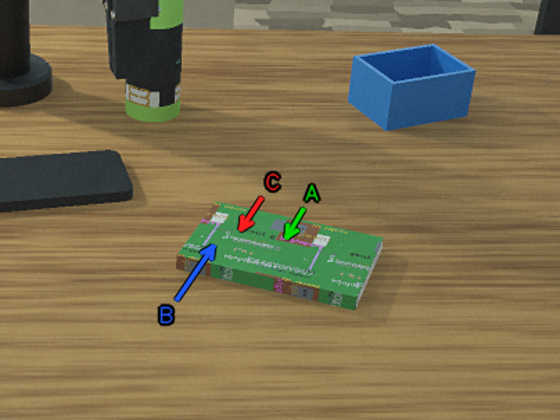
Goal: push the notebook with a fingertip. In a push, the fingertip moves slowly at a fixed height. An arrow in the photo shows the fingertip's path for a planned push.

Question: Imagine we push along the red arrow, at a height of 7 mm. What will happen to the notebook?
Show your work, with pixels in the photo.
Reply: The push goes from [261, 198] to [241, 229].
In the photo, it goes mostly down.
The center of mass is at [281, 252].
The push's line passes left of the center of mass.
Pushing down, left of the center of mass, turns it counterclockwise.
Answer: It slides, and turns counterclockwise by about 20° (seen from above).
